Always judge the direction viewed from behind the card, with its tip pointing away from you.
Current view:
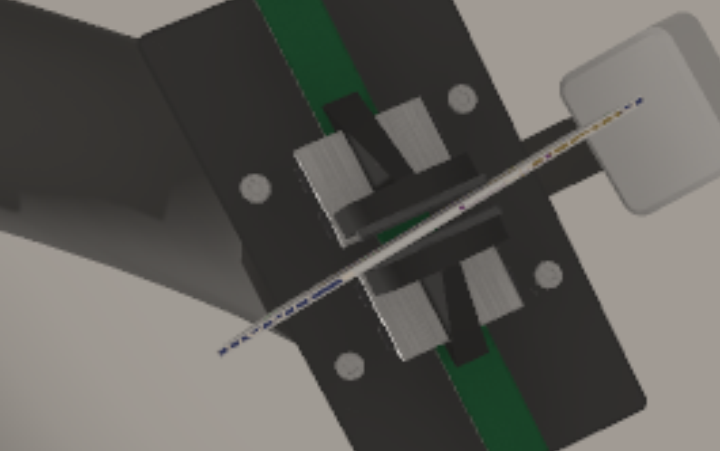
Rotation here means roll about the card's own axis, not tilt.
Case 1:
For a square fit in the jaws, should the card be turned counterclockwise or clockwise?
Counterclockwise

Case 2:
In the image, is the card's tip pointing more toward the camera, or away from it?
Toward
